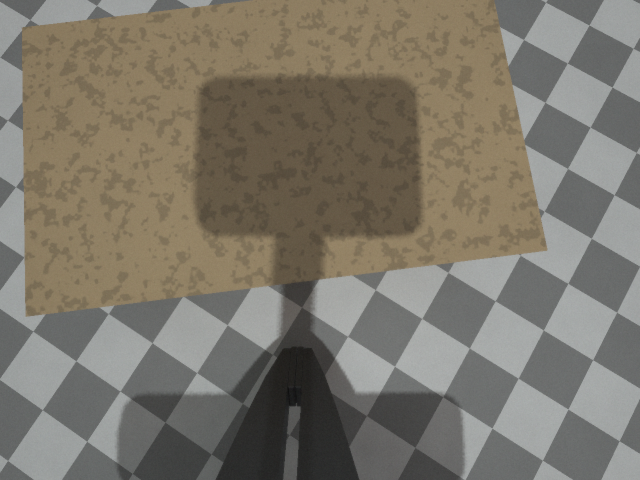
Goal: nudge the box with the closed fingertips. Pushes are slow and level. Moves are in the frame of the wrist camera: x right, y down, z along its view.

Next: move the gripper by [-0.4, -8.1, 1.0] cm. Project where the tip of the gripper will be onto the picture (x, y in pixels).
[290, 167]

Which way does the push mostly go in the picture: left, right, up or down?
up

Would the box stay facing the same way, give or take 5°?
Yes.

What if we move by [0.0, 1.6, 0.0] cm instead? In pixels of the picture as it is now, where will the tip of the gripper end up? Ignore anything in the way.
[298, 393]
